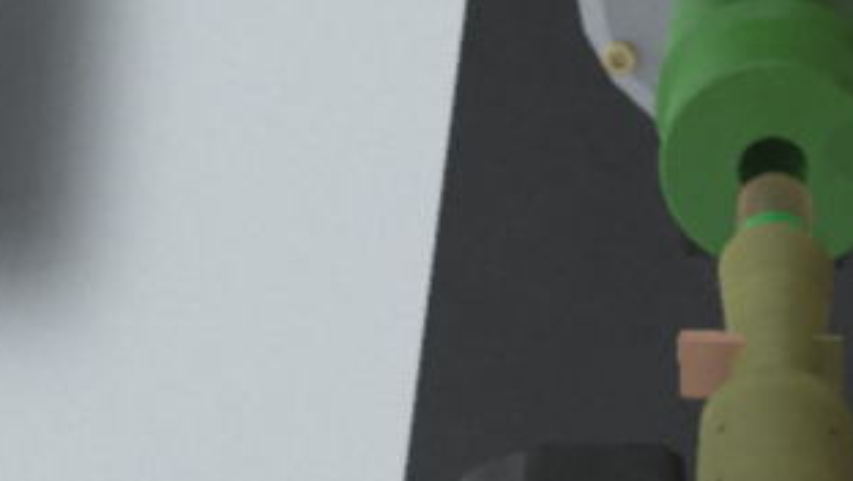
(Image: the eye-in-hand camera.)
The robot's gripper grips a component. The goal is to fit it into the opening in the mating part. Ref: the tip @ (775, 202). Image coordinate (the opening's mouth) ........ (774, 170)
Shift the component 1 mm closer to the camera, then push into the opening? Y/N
No. That move goes the wrong way. Swing the component's rear end 3 deg closer to the camera, pivoting on its tip. Shift the component 1 mm farther from the camera. Then push it straight in.
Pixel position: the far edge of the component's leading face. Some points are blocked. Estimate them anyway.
(775, 231)
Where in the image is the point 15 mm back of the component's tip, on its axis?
(776, 317)
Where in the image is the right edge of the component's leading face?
(808, 203)
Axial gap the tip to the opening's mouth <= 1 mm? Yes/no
no
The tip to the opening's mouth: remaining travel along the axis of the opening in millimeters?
8 mm
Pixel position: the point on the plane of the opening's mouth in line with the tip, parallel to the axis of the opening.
(775, 158)
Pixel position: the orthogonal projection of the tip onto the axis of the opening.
(774, 215)
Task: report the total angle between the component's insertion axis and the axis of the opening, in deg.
3
